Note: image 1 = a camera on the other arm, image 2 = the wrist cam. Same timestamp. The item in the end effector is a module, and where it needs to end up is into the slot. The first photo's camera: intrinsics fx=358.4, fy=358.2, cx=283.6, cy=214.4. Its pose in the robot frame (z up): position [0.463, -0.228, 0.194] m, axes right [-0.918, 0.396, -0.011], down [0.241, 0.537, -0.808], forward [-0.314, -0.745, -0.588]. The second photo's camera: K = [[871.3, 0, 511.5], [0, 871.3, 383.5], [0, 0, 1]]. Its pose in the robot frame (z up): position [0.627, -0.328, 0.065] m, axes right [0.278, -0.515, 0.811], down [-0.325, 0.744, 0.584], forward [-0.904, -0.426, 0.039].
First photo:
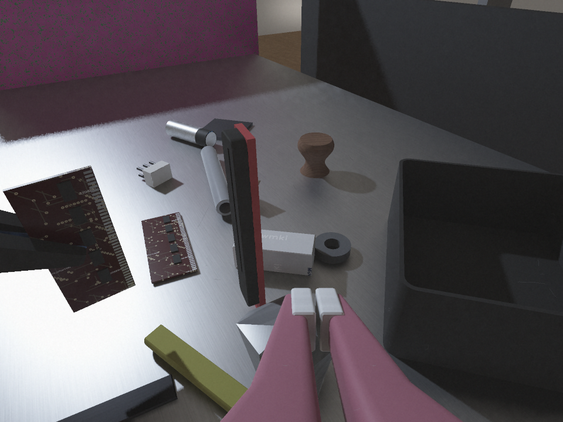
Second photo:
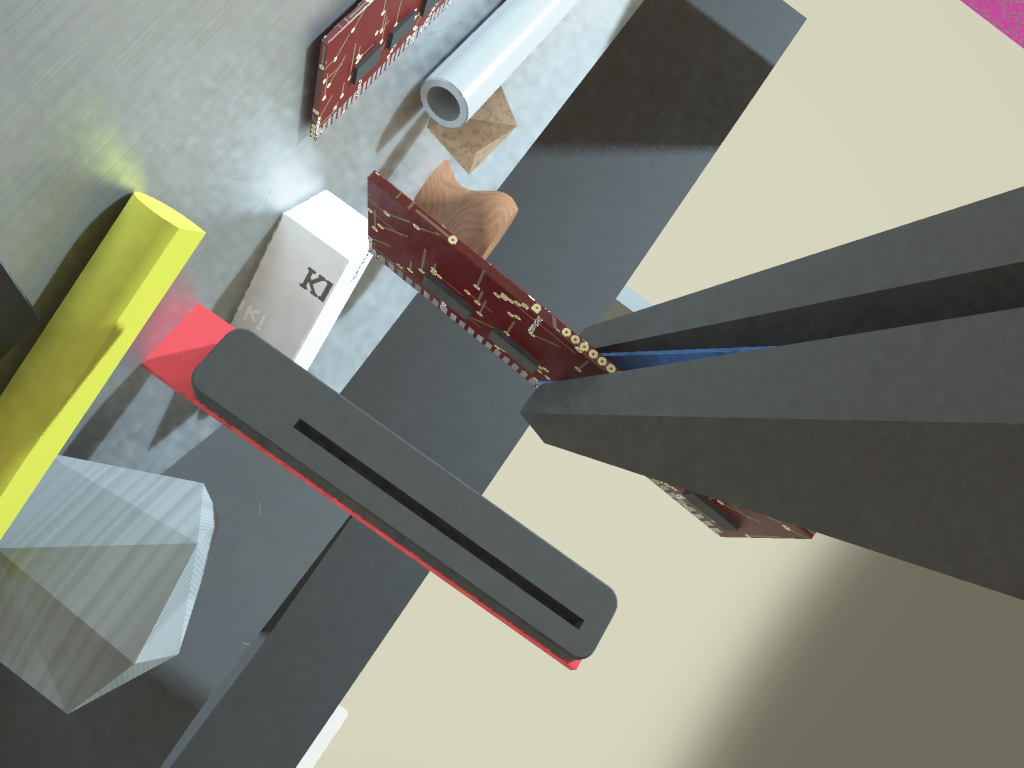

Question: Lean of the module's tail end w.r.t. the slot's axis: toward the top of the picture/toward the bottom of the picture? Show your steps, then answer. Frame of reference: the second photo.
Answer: Leading end at [547, 391]
30 mm back along its center line: [588, 360]
If it were straight, that would be at [611, 327]
The difference has a component of 33.3 px toward the bottom of the picture
At about 6.3 px/mm, that's 33.3 / 6.3 = 5.3 mm
Its tail end leans asin(5.3 / 30) = 10° that way, so its leading end points toward the top of the picture
So: Down
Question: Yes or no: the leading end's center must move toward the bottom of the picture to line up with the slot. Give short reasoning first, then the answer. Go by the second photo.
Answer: Leading end at [547, 391], slot at [440, 524]
Gap along the axis ≈ 60.3 mm
Pushed straight in, it lands at [469, 470]
Its miss has a component of 55.7 px toward the top of the picture
Scale that way ≈ 4.14 px/mm
Offset = 55.7 / 4.14 = 13.5 mm
So: Yes
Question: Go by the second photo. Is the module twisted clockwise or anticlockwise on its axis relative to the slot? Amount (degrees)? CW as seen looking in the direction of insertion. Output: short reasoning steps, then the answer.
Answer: Across its leading end, its midline runs from [379, 255] to [714, 527]
Matched to the slot, that would run from [371, 265] to [721, 516]
So it's rolled about 3° clockwise
So: 3° clockwise
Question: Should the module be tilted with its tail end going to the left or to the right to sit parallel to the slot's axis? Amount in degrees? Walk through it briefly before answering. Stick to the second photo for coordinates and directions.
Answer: Leading end at [547, 391]
30 mm back along its center line: [588, 360]
If it were straight, that would be at [611, 327]
The difference has a component of 23.2 px to the left
At about 6.4 px/mm, that's 23.2 / 6.4 = 3.6 mm
Its tail end leans asin(3.6 / 30) = 7° that way, so its leading end points to the right
So: 7° right
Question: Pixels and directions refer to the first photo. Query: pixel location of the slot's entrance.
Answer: [236, 218]
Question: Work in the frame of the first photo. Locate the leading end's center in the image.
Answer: [116, 233]
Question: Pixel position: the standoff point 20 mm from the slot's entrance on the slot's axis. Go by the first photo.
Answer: [199, 227]
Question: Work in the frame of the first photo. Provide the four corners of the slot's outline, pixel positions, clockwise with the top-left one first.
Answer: [227, 148], [229, 151], [242, 273], [241, 270]
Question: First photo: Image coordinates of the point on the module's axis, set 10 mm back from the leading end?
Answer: [96, 240]
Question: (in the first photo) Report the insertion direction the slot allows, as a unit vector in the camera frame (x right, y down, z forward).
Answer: [0.92, -0.24, 0.31]
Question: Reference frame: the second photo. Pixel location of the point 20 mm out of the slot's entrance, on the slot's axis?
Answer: [459, 507]
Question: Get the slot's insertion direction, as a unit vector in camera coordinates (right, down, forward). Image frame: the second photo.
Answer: [-0.28, 0.32, 0.90]
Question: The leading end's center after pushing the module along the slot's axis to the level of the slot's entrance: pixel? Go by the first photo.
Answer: [228, 206]
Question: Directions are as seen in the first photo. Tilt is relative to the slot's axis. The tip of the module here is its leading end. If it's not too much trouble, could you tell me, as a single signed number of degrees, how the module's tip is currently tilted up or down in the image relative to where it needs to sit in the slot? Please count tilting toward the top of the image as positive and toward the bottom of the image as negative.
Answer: +8°
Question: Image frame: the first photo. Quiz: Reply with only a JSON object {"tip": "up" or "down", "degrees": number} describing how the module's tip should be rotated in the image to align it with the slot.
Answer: {"tip": "down", "degrees": 8}
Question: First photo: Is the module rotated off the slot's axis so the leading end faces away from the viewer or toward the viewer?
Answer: Away
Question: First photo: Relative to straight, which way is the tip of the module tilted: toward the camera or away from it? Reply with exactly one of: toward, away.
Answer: away
